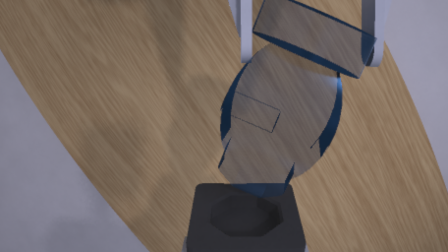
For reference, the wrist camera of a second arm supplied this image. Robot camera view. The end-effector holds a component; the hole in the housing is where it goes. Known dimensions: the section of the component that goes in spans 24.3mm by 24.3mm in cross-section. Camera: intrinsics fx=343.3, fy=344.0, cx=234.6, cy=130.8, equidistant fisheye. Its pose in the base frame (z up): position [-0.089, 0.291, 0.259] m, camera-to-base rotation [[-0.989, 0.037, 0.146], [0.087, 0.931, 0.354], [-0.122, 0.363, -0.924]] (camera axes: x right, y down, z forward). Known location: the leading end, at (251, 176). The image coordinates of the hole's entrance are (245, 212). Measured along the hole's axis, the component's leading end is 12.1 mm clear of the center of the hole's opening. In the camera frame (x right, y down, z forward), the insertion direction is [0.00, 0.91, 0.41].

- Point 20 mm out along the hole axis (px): (245, 164)
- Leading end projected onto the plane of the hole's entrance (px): (250, 204)

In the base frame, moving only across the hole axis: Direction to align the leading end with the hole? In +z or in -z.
+z

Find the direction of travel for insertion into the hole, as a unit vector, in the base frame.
[0.09, 0.99, -0.04]

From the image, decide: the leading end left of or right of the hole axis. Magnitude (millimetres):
Right, 2.0 mm

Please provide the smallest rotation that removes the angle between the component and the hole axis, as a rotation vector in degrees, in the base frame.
[-3, 1, 20]

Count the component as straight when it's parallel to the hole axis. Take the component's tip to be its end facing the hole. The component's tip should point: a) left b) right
b

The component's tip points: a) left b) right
a

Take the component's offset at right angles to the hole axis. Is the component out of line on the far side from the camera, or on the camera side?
On the far side from the camera, 5.1 mm.

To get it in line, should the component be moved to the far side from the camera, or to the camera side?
To the camera side, 5.1 mm.

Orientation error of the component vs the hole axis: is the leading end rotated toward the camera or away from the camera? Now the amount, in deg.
Toward, 2 degrees

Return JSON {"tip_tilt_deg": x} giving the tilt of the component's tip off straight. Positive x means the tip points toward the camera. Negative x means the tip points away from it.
{"tip_tilt_deg": 2}
